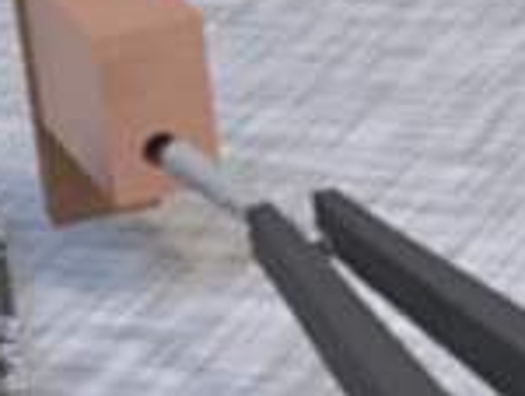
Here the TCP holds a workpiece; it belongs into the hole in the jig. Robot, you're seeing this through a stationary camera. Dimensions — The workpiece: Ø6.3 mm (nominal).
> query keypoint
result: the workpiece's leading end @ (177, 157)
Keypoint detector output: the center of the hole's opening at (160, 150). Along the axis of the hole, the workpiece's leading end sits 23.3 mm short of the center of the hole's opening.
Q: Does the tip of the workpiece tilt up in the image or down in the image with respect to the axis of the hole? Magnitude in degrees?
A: 0°
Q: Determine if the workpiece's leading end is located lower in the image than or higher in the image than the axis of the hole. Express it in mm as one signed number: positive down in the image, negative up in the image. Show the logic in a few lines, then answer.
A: Tip at (177, 157), hole at (160, 150)
Gap along the axis ≈ 23.3 mm
Pushed straight in, it lands at (137, 115)
Its miss has a component of 37.8 px up in the image
Scale that way ≈ 5.03 px/mm
Offset = 37.8 / 5.03 = 7.5 mm
Answer: -7.5
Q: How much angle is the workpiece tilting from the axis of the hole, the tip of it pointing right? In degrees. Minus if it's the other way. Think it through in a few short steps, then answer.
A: Tip at (177, 157)
20 mm back along its center line: (229, 192)
If it were straight, that would be at (213, 195)
The difference has a component of 15.8 px right
At about 5.51 px/mm, that's 15.8 / 5.51 = 2.9 mm
Its tail end leans asin(2.9 / 20) = 8° that way, so its tip points left
Answer: -8
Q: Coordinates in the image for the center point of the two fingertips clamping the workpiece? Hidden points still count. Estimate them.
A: (294, 222)
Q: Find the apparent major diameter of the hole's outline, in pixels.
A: 39 px
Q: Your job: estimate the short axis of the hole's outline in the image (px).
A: 36 px
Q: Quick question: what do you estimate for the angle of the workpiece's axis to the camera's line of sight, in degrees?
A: 32°
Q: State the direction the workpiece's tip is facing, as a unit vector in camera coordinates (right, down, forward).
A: [-0.58, -0.40, 0.71]
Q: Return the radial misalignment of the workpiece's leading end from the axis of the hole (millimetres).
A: 8.4 mm
